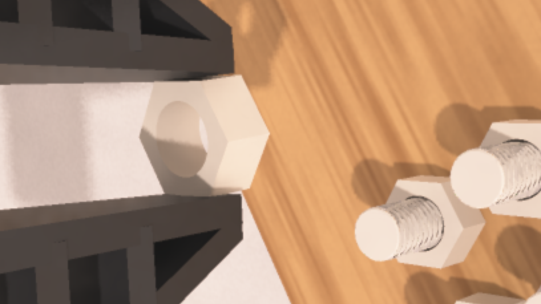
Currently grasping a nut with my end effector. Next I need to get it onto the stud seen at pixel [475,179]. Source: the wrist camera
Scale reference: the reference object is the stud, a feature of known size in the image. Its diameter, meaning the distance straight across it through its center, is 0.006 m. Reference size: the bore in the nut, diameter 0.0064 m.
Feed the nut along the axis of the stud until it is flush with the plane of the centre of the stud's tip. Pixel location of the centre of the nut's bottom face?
[386, 112]

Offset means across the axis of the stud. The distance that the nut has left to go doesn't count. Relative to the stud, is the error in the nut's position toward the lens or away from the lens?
Away from the lens

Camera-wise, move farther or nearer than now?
Nearer

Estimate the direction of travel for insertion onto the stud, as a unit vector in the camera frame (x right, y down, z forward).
[0.73, -0.12, 0.67]

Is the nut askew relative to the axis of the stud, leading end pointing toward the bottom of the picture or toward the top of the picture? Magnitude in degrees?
3° up

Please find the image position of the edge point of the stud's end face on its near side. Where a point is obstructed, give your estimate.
[503, 175]

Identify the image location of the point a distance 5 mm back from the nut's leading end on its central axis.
[182, 139]

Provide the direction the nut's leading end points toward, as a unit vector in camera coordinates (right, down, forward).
[0.74, -0.18, 0.65]

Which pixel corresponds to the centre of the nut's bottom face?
[224, 130]

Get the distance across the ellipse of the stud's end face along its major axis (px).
59

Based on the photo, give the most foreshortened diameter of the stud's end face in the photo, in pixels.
54

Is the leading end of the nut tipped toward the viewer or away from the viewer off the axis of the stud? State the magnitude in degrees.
2° toward
